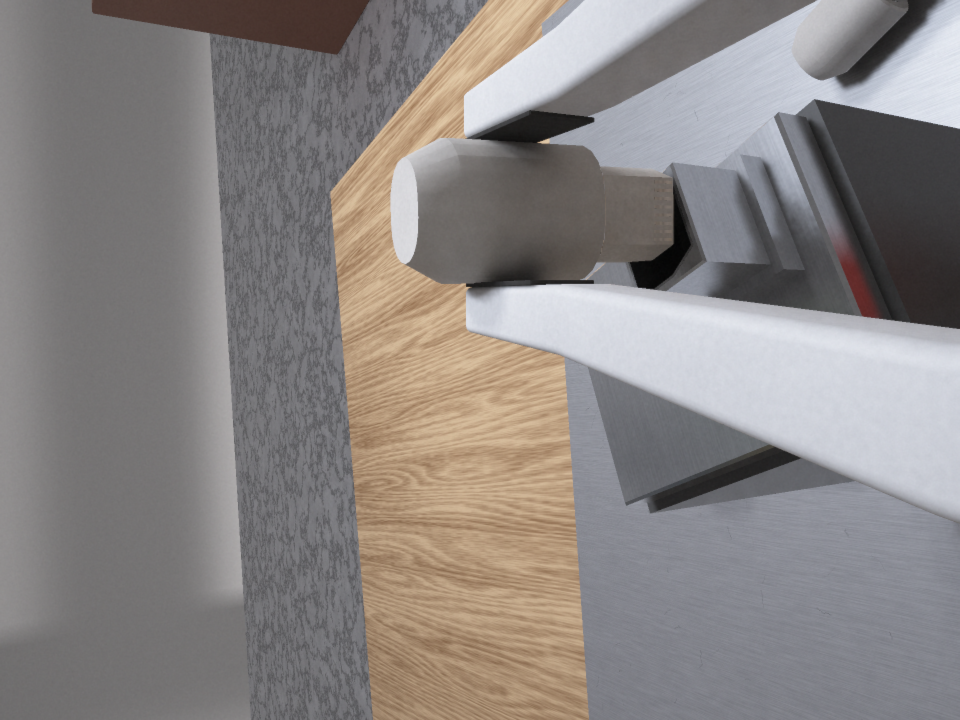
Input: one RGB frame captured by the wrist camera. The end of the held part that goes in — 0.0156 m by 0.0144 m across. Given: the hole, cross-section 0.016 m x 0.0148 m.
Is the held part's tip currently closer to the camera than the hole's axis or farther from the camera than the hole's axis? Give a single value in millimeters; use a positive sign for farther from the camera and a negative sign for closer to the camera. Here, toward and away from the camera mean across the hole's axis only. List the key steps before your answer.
Tip at (648, 215), hole at (654, 238)
Gap along the axis ≈ 1.1 mm
Pushed straight in, it lands at (653, 215)
Its miss has a component of 3.6 px farther from the camera
Scale that way ≈ 3.82 px/mm
Offset = 3.6 / 3.82 = 0.9 mm
Answer: 0.9
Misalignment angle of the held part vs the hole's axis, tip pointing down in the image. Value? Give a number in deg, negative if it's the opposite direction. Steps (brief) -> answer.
Tip at (648, 215)
30 mm back along its center line: (491, 212)
If it were straight, that would be at (499, 203)
The difference has a component of 10.0 px down in the image
At about 6.48 px/mm, that's 10.0 / 6.48 = 1.5 mm
Its rear end leans asin(1.5 / 30) = 3° that way, so its tip points up in the image
Answer: -3
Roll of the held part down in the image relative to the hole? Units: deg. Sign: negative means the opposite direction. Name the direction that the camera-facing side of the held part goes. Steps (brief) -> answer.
Across its tip, its midline runs from (647, 170) to (648, 260)
Matched to the hole, that would run from (636, 177) to (660, 254)
So it's rolled about 27° down in the image
Answer: 27
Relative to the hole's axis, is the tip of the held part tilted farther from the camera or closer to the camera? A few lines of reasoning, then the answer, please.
Tip at (648, 215)
30 mm back along its center line: (491, 212)
If it were straight, that would be at (499, 203)
The difference has a component of 7.7 px farther from the camera
At about 3.12 px/mm, that's 7.7 / 3.12 = 2.5 mm
Its rear end leans asin(2.5 / 30) = 5° that way, so its tip points closer to the camera
Answer: Closer
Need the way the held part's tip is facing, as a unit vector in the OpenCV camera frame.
[0.92, -0.06, 0.39]
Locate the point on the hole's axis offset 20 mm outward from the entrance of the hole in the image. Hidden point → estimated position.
(559, 232)
